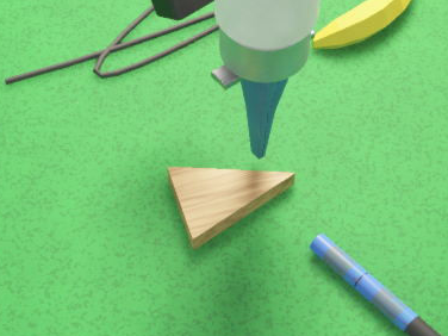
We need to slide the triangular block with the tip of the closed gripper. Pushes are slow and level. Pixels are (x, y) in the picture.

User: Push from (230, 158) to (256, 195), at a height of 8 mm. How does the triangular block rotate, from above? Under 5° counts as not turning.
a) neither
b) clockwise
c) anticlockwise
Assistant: b
